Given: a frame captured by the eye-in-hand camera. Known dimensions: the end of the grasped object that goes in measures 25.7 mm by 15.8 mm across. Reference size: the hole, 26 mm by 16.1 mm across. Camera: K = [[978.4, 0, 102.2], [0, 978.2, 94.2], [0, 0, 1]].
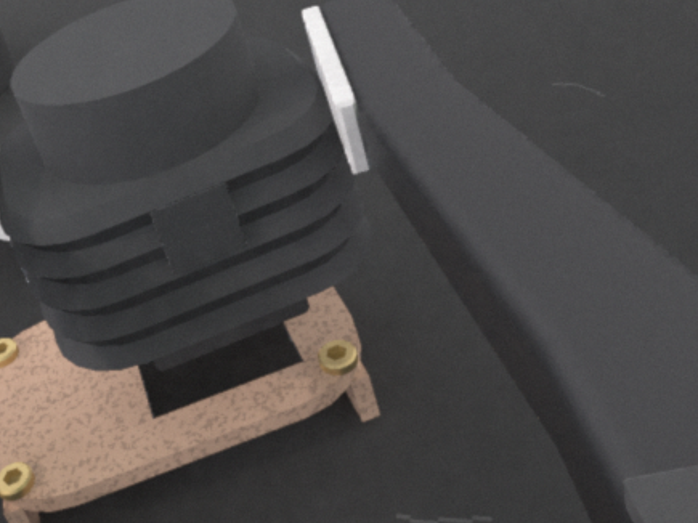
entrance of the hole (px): (215, 357)
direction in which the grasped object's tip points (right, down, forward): [0.33, 0.84, 0.42]
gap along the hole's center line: 9.0 mm
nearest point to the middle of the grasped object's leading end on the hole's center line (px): (200, 318)
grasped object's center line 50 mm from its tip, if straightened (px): (125, 52)
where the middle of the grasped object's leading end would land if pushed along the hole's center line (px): (235, 353)
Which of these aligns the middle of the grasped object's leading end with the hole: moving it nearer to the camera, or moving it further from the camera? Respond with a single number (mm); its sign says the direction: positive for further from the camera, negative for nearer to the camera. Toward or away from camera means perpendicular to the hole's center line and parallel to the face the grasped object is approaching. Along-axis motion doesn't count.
0.7
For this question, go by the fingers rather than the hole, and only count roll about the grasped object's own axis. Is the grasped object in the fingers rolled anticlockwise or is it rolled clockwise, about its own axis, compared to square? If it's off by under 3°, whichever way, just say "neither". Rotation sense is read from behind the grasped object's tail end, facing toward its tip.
anticlockwise
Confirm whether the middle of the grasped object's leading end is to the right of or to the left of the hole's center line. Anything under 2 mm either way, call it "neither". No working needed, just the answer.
right
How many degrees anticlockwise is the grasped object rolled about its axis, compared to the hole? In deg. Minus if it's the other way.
2
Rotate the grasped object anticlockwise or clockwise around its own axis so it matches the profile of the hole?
clockwise
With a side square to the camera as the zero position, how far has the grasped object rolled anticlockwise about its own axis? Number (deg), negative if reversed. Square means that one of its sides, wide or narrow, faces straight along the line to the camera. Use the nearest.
4
